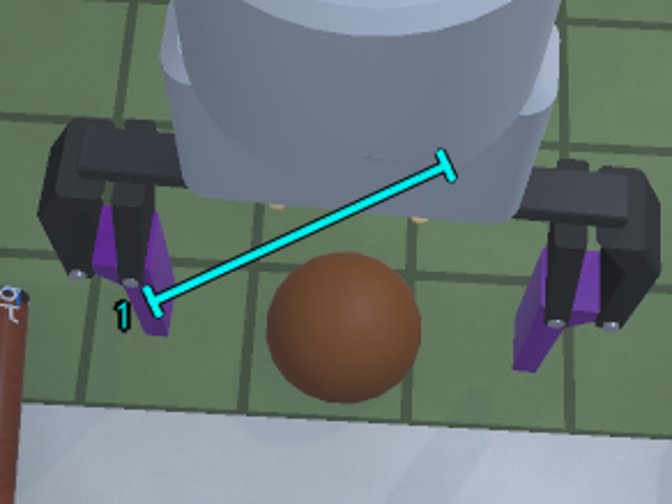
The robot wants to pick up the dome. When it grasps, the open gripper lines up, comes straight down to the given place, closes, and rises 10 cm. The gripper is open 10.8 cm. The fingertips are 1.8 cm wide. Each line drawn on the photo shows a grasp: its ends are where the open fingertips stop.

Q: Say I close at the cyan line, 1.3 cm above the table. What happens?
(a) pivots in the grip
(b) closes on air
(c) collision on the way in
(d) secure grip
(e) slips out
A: b
